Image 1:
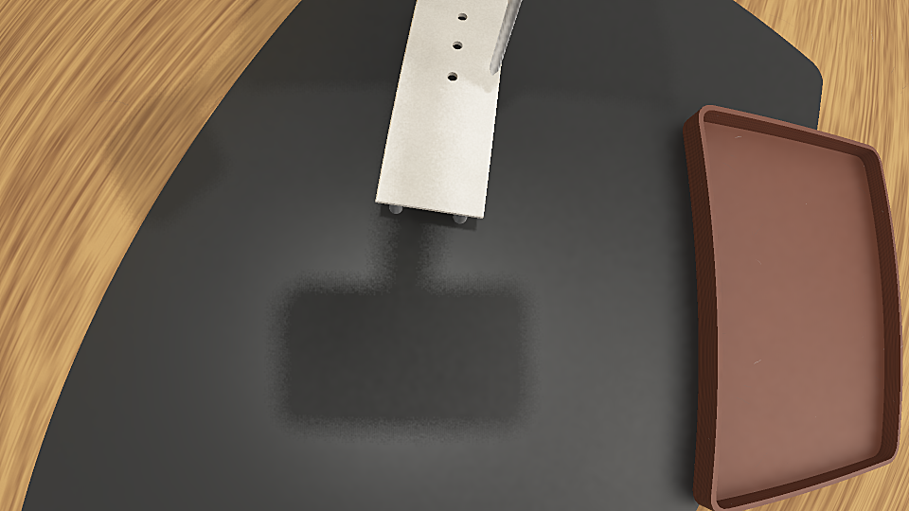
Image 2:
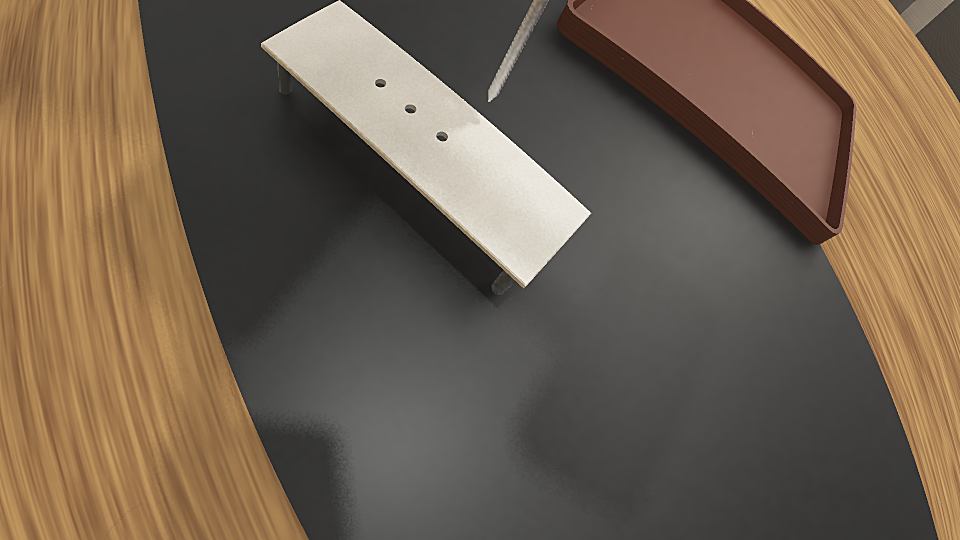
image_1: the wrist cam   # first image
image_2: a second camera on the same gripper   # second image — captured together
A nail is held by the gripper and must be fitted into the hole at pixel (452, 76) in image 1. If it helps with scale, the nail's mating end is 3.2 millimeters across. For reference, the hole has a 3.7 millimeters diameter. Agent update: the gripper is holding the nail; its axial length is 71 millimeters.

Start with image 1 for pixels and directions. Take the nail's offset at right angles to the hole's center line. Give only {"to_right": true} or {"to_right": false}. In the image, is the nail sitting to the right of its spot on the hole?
{"to_right": true}
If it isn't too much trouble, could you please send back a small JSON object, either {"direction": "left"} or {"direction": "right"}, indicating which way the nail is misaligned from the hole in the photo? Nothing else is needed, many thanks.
{"direction": "right"}
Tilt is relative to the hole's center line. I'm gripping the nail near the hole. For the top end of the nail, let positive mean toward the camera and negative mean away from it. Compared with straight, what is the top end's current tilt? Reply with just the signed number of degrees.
3
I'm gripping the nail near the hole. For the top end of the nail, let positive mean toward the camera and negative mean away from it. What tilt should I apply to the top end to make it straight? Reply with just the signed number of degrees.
-3
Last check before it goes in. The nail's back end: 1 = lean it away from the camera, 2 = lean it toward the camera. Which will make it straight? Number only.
1
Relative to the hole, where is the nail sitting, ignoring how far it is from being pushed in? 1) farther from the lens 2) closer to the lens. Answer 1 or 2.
2
